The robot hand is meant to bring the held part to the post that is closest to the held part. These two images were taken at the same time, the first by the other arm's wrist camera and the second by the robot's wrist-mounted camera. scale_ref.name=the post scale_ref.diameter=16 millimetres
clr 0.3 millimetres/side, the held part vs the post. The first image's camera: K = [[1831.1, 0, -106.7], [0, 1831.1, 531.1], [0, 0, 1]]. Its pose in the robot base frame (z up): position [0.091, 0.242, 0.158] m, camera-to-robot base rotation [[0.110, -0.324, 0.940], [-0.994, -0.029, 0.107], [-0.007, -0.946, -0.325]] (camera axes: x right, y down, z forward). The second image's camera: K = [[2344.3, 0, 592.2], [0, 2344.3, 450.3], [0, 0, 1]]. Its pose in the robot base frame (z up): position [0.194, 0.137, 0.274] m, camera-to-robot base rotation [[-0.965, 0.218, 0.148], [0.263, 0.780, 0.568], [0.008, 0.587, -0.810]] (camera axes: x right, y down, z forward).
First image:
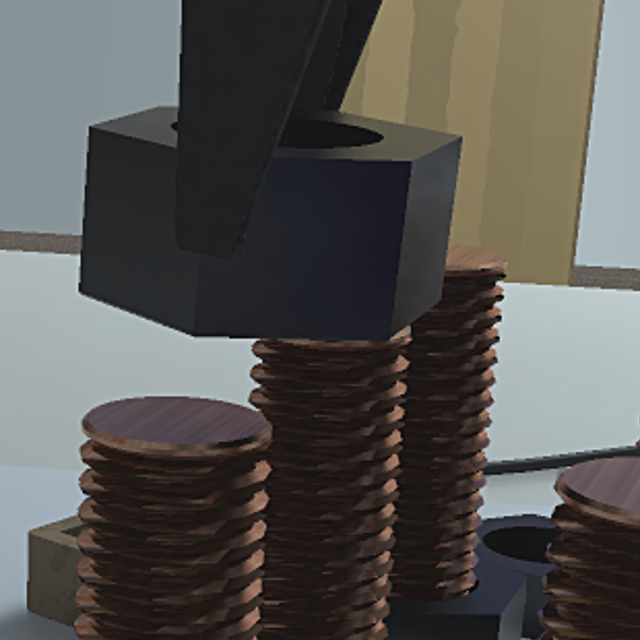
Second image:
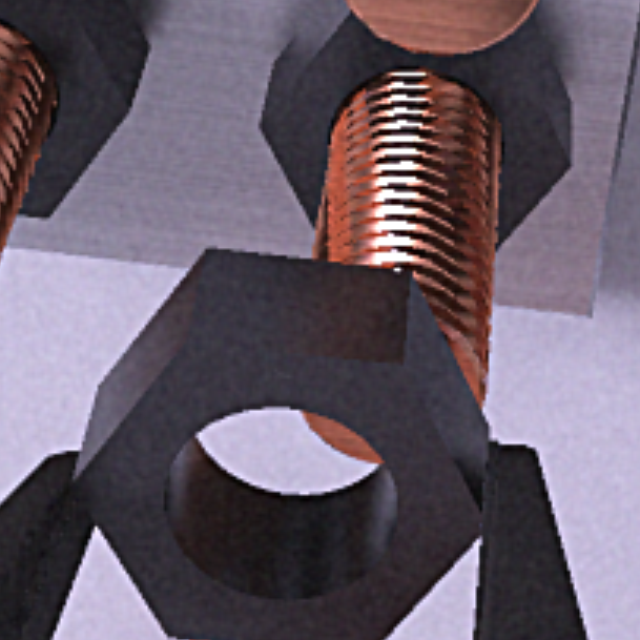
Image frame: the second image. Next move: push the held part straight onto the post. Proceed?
No. Swing the held part's tail end 3° away from the camera, pivoting on its leading end. Move the held part 7.0 mm right and 3.9 mm away from the camera. Then guide it straight on.
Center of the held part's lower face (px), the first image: (259, 299)
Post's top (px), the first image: (176, 418)
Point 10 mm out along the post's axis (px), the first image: (181, 297)
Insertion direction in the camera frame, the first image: [0.01, 0.95, 0.33]
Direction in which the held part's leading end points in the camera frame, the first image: [-0.03, 0.93, 0.36]
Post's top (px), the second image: (389, 391)
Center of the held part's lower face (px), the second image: (296, 404)
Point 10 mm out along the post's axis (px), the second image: (381, 465)
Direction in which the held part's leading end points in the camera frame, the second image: [-0.03, -0.55, 0.83]
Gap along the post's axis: 8.9 mm
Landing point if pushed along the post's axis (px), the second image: (307, 339)
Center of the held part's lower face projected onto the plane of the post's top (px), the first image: (253, 405)
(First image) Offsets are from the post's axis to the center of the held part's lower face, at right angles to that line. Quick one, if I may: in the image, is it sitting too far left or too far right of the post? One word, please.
right
